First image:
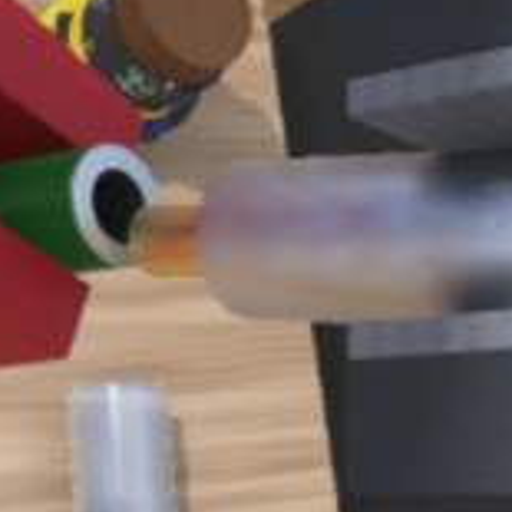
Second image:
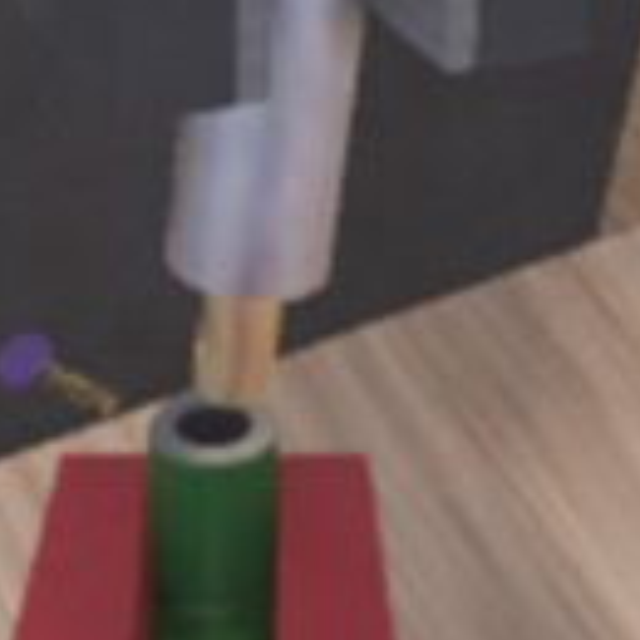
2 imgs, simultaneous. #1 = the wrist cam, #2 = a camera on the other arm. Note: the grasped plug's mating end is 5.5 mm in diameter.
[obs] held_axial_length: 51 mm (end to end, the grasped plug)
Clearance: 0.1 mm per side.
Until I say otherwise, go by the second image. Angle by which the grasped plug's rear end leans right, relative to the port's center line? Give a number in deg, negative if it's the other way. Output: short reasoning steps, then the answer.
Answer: Tip at x=229, y=397
20 mm back along its center line: x=261, y=145
If it were straight, that would be at x=230, y=145
The difference has a component of 31.3 px right
At about 14.47 px/mm, that's 31.3 / 14.47 = 2.2 mm
Its rear end leans asin(2.2 / 20) = 6° that way, so its tip points left
Final answer: +6
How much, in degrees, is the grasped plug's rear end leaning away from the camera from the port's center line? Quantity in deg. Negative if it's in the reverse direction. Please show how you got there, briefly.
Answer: If it were straight, the grasped plug would be seen about 58° from end-on
It's seen about 59° from end-on
Its rear end leans 59 - 58 = 1° away from the camera, so its tip points toward the camera
Final answer: +1
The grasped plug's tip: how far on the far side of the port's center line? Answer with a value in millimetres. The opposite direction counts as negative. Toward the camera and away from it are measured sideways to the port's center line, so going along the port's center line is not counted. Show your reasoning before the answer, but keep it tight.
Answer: The second image: tip at x=229, y=397, port at x=213, y=426
The first image: tip at x=147, y=240, port at x=119, y=206
Let g be the gap along the axis, d the offset away from the second image's camera, and s the offset to the right in the second image
s ≈ 1.2 mm
In the second image it looks 2.0 mm out along the axis: 0.84 g + 0.54 d = 2.0
In the first image it looks 2.9 mm across the axis (down is positive): 0.61 d + 0.79 s = 2.9
Solving: g = 0.3 mm, d = 3.2 mm
Final answer: +3.2
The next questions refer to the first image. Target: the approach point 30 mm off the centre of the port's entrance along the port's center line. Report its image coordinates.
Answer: x=445, y=152
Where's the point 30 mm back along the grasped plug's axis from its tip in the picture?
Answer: x=463, y=241
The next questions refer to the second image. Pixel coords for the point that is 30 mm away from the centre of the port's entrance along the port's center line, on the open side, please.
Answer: x=213, y=34
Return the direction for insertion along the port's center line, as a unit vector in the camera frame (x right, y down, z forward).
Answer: [-0.02, 0.94, 0.34]
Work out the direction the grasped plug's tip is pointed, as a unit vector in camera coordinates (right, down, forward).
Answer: [-0.13, 0.94, 0.32]
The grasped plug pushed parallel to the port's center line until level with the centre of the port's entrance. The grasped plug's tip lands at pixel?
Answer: x=229, y=401
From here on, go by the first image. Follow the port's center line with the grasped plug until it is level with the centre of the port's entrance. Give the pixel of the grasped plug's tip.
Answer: x=144, y=241
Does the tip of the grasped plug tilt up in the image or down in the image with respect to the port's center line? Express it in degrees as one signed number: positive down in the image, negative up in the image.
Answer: -5
